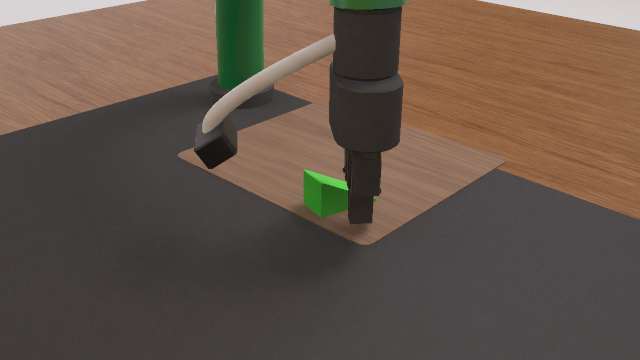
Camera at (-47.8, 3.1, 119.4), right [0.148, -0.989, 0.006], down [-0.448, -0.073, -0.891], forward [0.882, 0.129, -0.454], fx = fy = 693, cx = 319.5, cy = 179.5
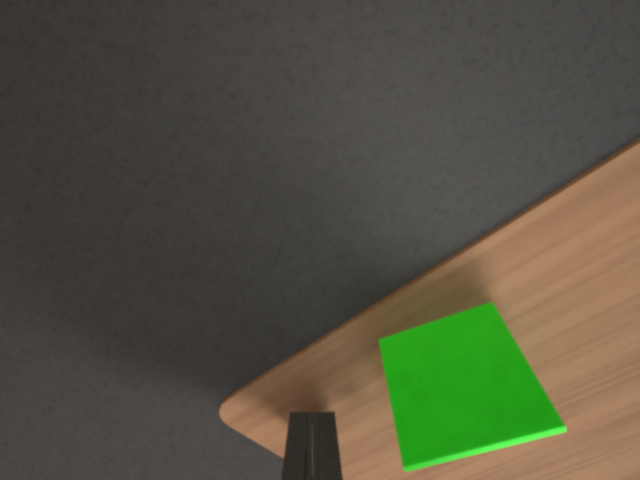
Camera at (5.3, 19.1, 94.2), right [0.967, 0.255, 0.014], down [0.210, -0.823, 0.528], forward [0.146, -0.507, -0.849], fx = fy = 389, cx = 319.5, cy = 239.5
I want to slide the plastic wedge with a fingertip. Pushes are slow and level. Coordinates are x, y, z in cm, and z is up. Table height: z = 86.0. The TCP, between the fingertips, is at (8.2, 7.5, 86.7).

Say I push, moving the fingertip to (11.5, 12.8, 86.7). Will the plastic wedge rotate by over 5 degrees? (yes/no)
yes

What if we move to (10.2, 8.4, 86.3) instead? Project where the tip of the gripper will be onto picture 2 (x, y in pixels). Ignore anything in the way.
(377, 412)

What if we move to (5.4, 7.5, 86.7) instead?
(227, 419)

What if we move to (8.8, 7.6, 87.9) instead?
(330, 468)
